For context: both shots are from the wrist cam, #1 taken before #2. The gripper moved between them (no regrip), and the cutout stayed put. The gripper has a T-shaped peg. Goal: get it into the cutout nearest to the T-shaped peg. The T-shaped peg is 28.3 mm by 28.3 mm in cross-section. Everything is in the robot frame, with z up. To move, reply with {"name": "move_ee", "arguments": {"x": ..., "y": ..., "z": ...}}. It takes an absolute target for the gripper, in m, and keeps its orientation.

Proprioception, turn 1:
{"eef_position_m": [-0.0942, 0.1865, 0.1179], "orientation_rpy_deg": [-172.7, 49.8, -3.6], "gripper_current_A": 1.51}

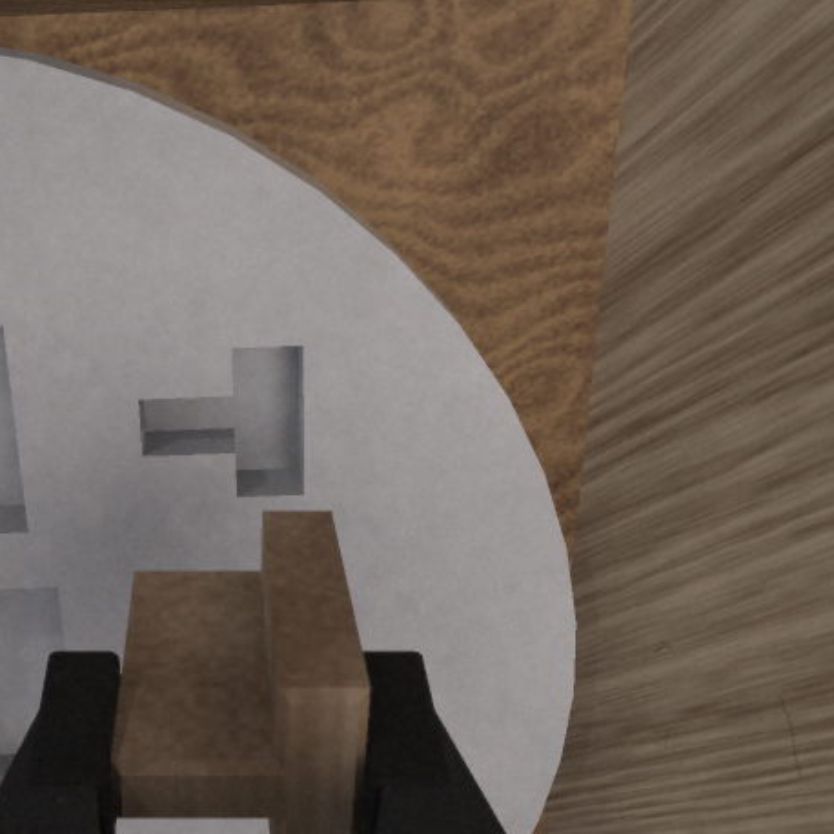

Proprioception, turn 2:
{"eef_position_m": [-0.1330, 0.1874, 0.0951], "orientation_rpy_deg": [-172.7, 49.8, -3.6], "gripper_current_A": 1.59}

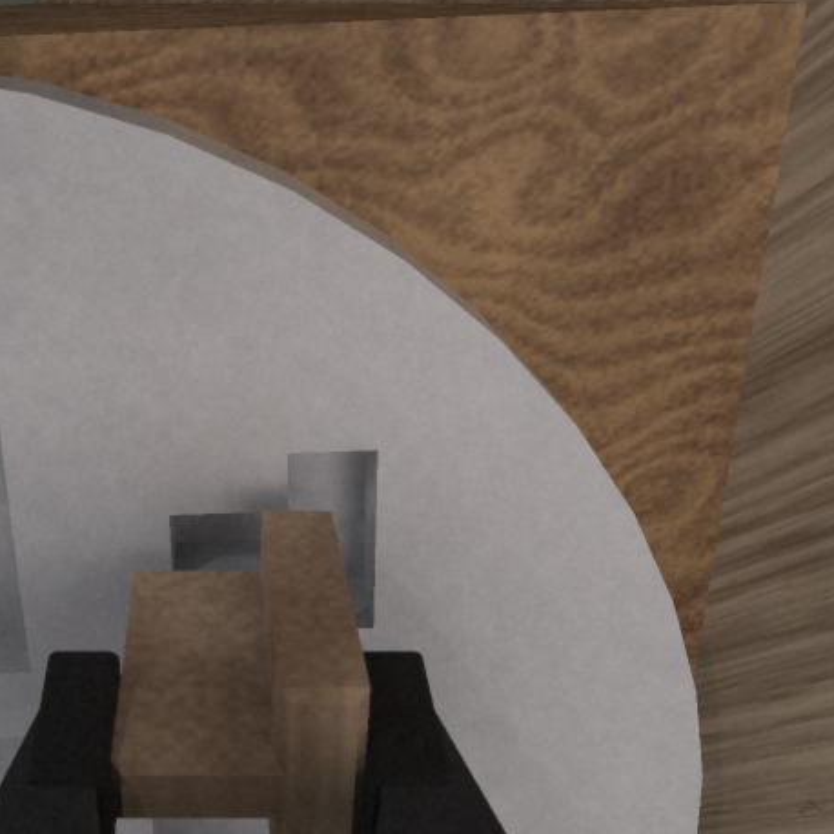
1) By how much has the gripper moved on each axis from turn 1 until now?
[-0.0388, 0.0009, -0.0228]
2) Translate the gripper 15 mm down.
{"name": "move_ee", "arguments": {"x": -0.1330, "y": 0.1874, "z": 0.0801}}
